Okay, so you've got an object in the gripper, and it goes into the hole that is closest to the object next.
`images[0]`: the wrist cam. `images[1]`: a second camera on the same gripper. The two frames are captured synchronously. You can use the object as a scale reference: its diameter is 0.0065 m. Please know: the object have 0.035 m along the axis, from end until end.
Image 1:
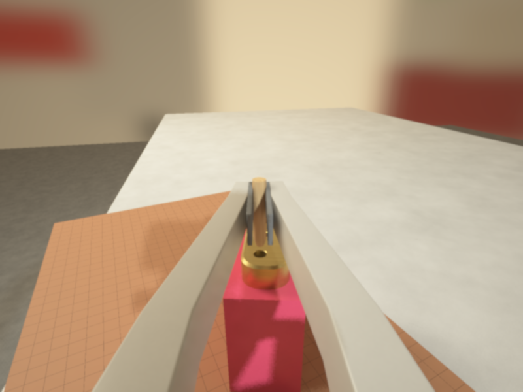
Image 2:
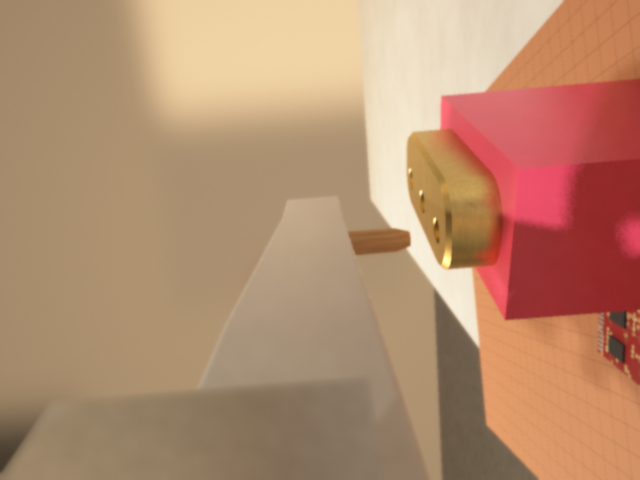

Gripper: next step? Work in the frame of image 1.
Shift the object 3.7 mm away from the viewer. Then guide it straight in.
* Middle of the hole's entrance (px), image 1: (260, 253)
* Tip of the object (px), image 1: (260, 244)
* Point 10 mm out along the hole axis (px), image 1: (259, 237)
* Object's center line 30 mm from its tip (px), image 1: (259, 189)
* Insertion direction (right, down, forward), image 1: [0.01, 0.92, 0.39]
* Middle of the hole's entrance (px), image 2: (436, 231)
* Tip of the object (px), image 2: (409, 238)
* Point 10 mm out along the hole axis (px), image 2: (399, 234)
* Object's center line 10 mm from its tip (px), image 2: (371, 241)
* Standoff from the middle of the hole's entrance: 7.8 mm
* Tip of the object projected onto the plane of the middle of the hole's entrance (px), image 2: (439, 236)
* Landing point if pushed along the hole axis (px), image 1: (260, 257)
